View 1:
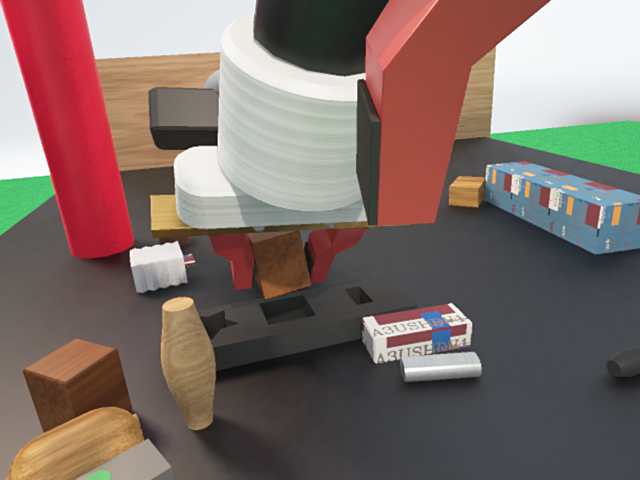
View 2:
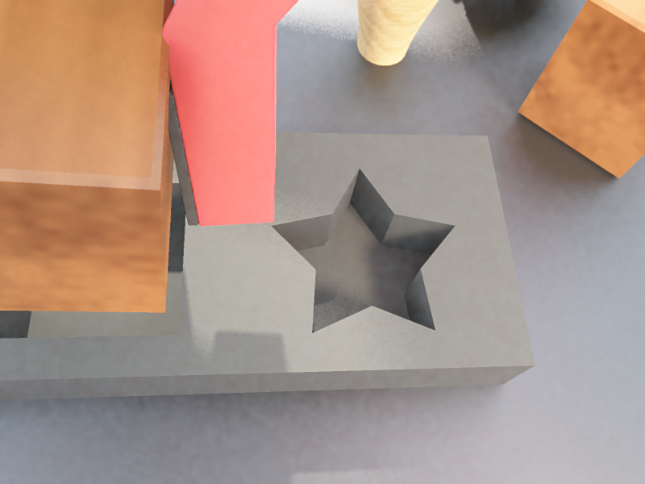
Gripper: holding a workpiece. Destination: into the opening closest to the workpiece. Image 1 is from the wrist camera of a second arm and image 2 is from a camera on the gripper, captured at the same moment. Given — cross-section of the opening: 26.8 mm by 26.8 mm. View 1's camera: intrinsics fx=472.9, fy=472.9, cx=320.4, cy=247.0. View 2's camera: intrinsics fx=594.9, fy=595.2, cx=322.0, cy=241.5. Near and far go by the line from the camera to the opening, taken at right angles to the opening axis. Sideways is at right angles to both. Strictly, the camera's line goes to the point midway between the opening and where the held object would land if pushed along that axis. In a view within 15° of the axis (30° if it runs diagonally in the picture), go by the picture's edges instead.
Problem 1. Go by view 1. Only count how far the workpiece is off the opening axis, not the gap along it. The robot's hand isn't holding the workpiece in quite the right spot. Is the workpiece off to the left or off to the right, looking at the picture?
It's off to the left.

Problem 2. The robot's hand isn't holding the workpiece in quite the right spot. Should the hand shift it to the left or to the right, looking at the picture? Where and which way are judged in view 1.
It should shift it to the right.

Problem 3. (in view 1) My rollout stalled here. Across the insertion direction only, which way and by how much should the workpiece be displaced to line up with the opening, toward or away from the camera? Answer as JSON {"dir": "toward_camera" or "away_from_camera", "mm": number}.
{"dir": "toward_camera", "mm": 2}

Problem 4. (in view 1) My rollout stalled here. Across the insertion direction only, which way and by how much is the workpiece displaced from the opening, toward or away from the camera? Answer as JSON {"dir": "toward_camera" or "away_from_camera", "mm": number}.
{"dir": "away_from_camera", "mm": 2}

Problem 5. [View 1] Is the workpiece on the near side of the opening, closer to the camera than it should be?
No

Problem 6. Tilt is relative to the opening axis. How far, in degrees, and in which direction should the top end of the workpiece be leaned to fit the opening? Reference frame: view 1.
7° to the right

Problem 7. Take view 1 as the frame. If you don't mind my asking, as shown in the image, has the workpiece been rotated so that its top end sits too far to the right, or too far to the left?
Its top end sits 7° too far to the left.

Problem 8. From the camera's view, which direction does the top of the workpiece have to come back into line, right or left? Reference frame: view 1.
Right
